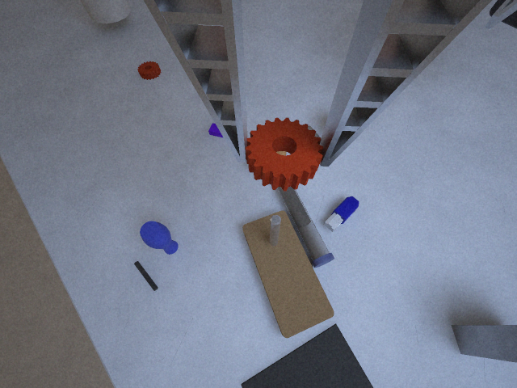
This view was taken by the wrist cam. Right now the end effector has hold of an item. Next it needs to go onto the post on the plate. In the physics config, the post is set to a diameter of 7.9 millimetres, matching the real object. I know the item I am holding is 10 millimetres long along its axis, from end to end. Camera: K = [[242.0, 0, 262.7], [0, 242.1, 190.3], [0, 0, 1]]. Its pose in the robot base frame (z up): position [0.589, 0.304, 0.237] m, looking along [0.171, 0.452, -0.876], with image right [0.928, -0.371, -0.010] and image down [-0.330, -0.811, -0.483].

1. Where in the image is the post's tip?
(275, 219)
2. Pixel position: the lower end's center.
(282, 160)
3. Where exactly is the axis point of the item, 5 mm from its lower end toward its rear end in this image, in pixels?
(283, 152)
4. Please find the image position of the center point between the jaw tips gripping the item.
(283, 154)
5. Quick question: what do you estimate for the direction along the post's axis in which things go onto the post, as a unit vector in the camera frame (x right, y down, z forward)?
[0.01, 0.48, 0.88]
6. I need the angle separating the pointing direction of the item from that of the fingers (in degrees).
0 degrees
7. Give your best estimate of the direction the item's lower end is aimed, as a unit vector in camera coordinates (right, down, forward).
[-0.02, 0.49, 0.87]
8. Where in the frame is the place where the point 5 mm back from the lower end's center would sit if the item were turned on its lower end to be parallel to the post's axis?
(283, 152)
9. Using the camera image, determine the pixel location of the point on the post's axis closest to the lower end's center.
(282, 152)
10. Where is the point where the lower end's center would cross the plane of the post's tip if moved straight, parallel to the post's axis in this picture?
(275, 224)
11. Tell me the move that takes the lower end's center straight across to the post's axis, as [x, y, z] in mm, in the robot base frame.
[1.5, 3.9, 0.0]
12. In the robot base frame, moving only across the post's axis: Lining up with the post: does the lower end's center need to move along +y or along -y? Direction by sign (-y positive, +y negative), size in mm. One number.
-3.9
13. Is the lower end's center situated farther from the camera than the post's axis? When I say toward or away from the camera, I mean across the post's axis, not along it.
No
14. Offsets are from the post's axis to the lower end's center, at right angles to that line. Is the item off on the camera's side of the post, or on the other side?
the camera's side
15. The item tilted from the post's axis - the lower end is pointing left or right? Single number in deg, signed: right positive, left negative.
-2
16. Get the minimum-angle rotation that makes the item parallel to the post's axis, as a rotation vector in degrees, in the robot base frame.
[0, -2, 0]
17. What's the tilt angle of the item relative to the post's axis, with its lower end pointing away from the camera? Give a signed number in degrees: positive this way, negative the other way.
-1
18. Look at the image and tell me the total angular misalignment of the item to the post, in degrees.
2 degrees
